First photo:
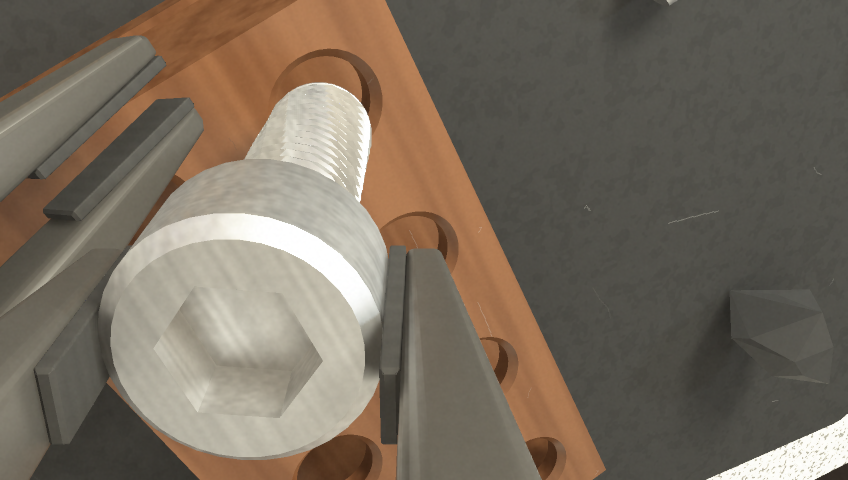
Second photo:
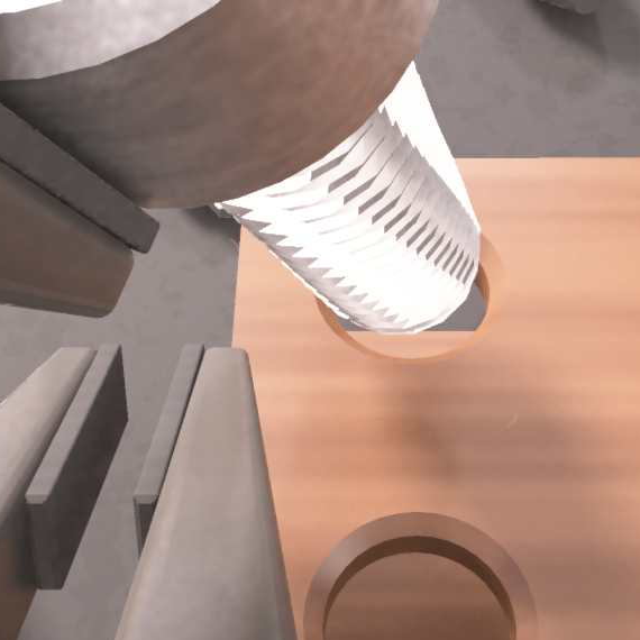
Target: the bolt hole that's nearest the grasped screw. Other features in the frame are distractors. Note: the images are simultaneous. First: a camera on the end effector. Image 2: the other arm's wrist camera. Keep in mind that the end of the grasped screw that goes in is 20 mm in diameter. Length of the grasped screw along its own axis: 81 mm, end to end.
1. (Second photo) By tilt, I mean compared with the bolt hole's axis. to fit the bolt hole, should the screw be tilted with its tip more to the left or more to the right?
left

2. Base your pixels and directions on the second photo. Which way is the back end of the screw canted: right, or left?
It's canted left.

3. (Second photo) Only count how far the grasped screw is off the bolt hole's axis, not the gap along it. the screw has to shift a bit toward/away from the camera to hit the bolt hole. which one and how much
away, 5 mm

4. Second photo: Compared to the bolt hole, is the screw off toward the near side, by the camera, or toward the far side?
Toward the near side, 5 mm.

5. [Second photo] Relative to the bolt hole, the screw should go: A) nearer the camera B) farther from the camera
B

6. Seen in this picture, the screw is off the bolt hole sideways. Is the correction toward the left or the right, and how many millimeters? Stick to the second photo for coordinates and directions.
Toward the right, 2 mm

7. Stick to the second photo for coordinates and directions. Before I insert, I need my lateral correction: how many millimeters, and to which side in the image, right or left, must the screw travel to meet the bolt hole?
2 mm, right

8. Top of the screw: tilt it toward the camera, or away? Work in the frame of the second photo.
Away
